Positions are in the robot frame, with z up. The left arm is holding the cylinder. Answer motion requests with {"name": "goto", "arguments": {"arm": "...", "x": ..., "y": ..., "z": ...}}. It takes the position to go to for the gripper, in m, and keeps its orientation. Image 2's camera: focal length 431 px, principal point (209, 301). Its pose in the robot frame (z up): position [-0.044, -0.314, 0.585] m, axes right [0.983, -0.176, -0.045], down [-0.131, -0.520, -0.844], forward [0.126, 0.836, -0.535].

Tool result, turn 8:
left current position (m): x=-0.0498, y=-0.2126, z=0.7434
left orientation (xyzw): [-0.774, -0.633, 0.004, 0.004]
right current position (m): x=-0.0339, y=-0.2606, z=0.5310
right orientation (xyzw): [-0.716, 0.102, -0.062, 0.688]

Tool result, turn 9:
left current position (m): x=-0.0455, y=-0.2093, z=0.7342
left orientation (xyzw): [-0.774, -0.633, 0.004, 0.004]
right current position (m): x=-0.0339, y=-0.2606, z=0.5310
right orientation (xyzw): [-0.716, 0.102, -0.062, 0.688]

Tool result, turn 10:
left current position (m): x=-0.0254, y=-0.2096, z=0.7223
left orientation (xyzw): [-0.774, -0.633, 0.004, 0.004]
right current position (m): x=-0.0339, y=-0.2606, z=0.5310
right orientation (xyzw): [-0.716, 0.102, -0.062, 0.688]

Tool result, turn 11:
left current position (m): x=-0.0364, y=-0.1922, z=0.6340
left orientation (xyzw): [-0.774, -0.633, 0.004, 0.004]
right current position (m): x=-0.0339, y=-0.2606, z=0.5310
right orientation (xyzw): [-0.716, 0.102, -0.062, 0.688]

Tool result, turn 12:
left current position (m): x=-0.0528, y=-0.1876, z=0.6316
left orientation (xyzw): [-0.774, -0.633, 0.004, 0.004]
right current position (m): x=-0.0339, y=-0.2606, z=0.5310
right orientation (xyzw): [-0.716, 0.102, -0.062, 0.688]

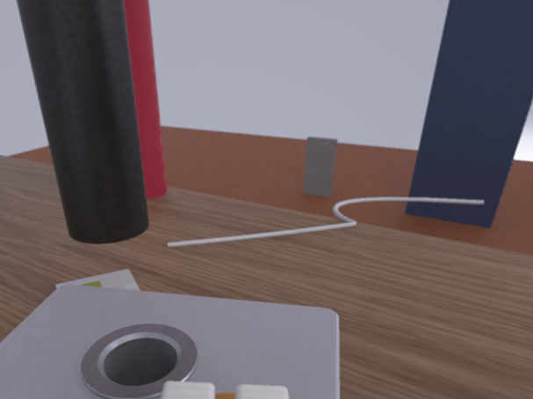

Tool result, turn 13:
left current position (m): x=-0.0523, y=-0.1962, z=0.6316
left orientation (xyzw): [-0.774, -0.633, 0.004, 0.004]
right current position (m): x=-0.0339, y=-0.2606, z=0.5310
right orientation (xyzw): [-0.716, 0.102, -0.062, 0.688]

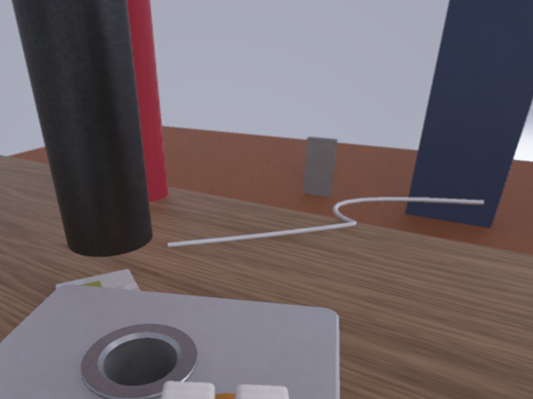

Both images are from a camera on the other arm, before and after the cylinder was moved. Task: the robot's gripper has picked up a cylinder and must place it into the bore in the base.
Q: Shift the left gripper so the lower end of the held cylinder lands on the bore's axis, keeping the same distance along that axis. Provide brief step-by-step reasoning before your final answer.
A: Now at x=-0.0523, y=-0.1962, z=0.6316
Move by x=0.0026, y=-0.0006, z=0.0000
x: -0.0523 + 0.0026 = -0.0497
y: -0.1962 - 0.0006 = -0.1968
z: 0.6316 + 0.0000 = 0.6316
So: {"name": "goto", "arguments": {"arm": "left", "x": -0.0497, "y": -0.1968, "z": 0.6316}}
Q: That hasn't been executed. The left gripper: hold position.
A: {"name": "goto", "arguments": {"arm": "left", "x": -0.0523, "y": -0.1962, "z": 0.6316}}
